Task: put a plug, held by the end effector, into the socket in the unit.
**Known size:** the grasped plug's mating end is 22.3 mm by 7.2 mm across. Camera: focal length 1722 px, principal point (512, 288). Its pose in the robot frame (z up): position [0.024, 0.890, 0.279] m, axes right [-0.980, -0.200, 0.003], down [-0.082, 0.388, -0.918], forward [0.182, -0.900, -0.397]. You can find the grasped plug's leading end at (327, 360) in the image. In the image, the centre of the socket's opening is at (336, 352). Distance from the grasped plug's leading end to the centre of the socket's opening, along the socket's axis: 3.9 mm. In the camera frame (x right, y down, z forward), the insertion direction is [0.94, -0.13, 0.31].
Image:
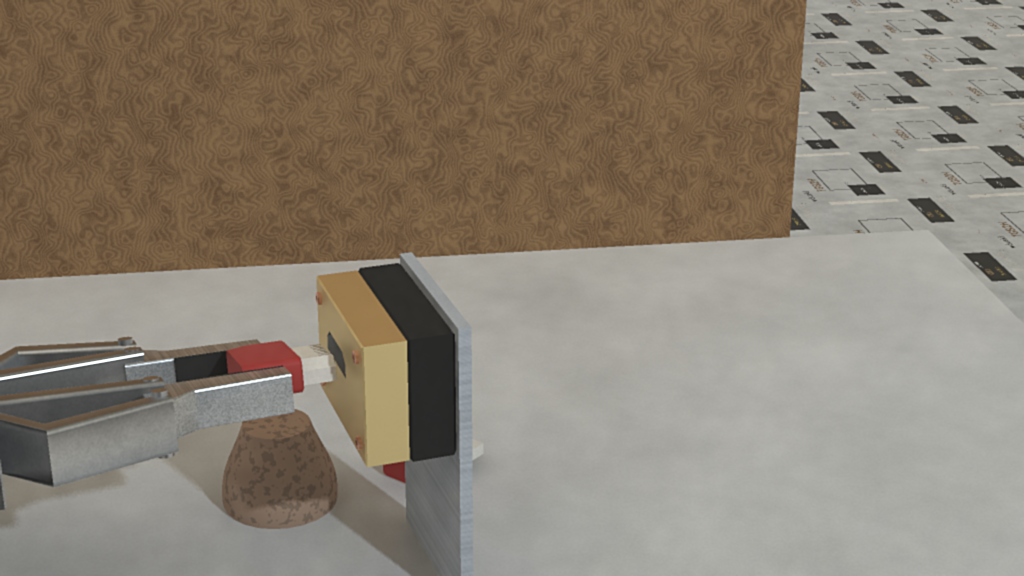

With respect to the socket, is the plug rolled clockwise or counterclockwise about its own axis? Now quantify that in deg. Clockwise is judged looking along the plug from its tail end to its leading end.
12° counterclockwise

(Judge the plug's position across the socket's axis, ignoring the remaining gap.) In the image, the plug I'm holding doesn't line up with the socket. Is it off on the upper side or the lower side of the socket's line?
lower

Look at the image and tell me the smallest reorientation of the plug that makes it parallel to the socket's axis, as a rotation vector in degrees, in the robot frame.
[0, 0, -1]

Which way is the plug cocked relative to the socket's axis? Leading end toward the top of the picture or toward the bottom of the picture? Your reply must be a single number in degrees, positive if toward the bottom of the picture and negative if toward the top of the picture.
0

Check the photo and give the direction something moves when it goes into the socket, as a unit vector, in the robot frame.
[-0.86, -0.52, 0.00]

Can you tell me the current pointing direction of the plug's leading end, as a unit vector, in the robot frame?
[-0.85, -0.53, 0.00]

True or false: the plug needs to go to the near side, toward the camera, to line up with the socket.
False

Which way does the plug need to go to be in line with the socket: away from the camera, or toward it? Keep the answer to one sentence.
It needs to go away from the camera.
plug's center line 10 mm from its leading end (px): (295, 365)
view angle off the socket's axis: 78°
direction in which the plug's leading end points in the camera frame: [0.94, -0.13, 0.32]
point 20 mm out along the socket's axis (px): (271, 361)
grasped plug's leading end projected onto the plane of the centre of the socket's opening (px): (339, 358)
